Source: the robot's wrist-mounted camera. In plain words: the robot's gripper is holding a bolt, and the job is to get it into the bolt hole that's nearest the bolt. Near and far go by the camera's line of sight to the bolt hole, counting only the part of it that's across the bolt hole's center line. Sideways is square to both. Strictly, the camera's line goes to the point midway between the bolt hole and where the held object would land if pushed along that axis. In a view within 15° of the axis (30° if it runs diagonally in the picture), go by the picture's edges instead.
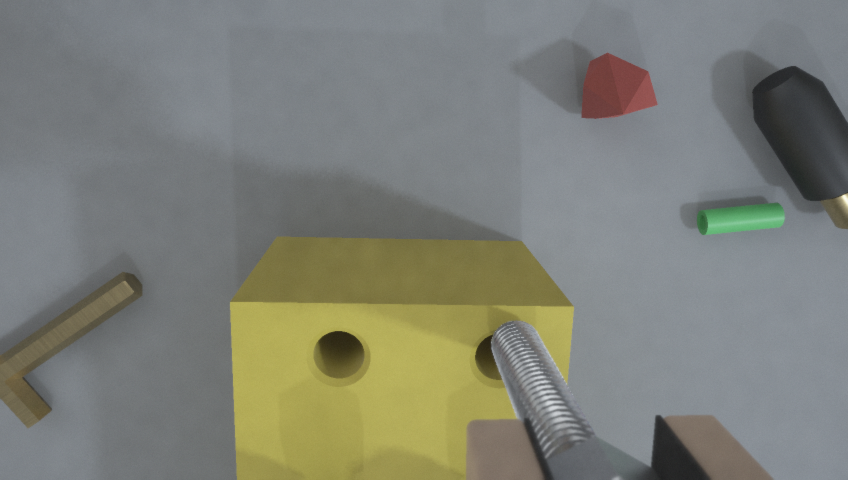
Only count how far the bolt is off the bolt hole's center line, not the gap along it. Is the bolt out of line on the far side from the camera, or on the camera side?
On the camera side, 3 mm.
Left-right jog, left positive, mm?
4 mm
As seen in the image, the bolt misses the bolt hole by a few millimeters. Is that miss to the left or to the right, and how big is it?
To the right, 4 mm
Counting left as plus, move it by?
4 mm
